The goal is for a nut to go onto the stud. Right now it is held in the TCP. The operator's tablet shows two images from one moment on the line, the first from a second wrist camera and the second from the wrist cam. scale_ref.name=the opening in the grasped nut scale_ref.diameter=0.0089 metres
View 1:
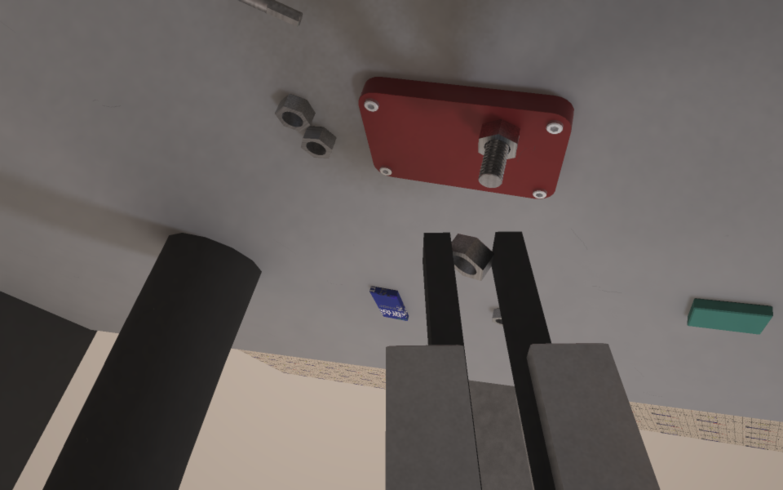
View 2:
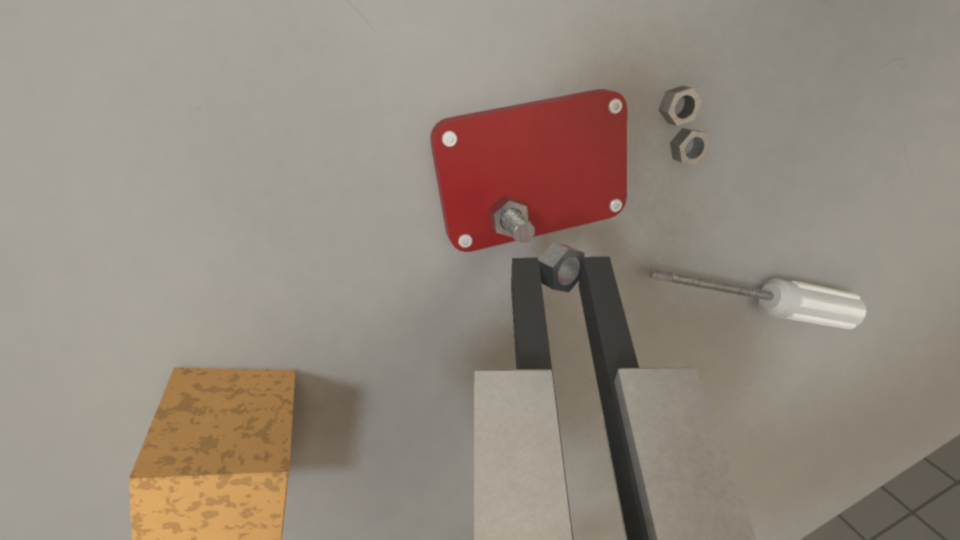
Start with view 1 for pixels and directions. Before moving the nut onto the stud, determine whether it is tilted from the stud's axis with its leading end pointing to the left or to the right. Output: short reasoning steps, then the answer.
Leading end at (475, 248)
10 mm back along its center line: (458, 273)
If it were straight, that would be at (469, 277)
The difference has a component of 11.7 px to the left
At about 3.37 px/mm, that's 11.7 / 3.37 = 3.5 mm
Its back end leans asin(3.5 / 10) = 20° that way, so its leading end points to the right
=> Right
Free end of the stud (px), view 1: (489, 181)
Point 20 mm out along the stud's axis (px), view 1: (478, 233)
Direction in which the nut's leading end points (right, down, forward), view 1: [0.58, -0.74, 0.35]
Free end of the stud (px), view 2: (524, 233)
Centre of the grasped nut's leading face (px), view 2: (552, 263)
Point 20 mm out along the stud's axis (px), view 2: (546, 256)
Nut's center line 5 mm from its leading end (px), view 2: (564, 269)
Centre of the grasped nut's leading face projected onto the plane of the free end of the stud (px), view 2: (524, 233)
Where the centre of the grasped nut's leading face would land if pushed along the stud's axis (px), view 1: (490, 181)
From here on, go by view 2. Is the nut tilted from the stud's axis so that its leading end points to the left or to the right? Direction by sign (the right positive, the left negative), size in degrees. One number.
-20
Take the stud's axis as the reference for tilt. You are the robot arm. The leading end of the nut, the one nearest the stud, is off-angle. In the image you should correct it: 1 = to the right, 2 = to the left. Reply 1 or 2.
1
